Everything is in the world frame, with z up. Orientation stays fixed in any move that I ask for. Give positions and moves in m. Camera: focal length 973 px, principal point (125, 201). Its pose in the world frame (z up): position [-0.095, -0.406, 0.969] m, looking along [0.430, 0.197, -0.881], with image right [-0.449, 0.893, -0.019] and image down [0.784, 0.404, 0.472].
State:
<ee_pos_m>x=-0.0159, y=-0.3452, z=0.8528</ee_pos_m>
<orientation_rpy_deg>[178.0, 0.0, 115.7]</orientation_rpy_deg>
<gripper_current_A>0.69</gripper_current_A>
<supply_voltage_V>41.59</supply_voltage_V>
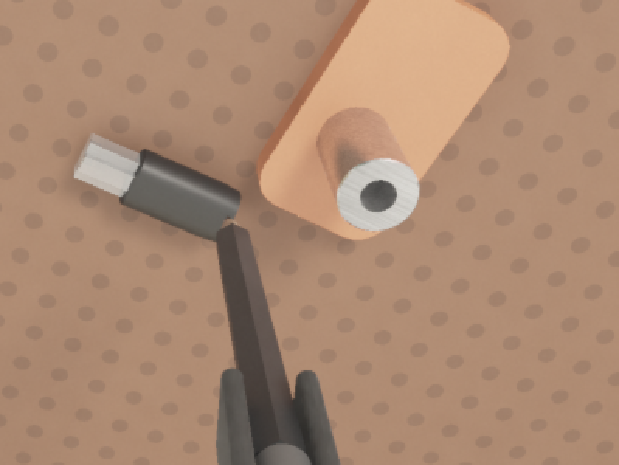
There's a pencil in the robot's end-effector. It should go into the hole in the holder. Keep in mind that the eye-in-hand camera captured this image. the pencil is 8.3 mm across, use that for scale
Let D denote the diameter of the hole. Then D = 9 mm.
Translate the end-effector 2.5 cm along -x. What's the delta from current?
x=-0.0250, y=0.0000, z=0.0000
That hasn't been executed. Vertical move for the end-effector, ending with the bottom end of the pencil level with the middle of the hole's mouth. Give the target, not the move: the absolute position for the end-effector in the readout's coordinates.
x=-0.0159, y=-0.3452, z=0.8455
